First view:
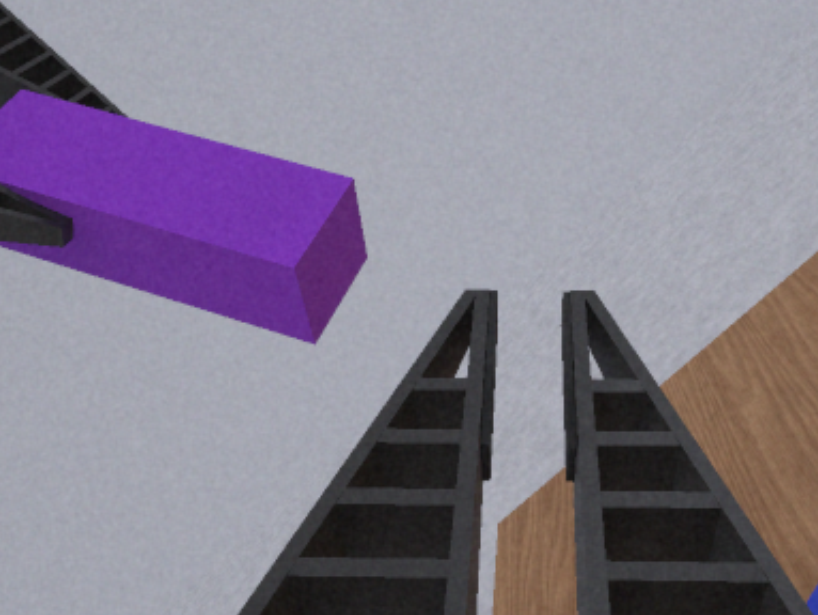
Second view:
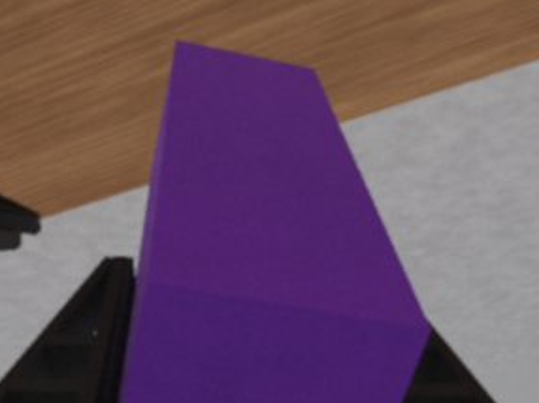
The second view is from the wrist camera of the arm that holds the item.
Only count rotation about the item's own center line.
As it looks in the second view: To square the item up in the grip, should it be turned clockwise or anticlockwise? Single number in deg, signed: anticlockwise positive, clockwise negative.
+12
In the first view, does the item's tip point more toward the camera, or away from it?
toward
